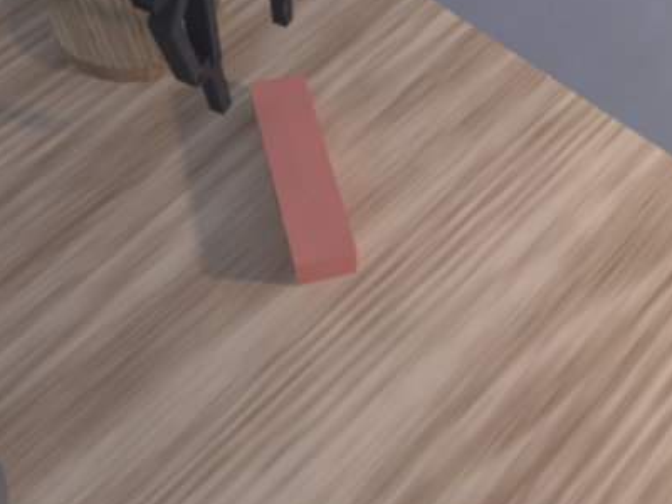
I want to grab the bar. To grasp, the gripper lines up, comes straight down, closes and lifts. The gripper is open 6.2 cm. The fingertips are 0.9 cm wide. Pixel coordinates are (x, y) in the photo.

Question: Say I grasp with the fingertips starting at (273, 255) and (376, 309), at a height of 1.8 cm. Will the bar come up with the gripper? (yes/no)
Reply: no
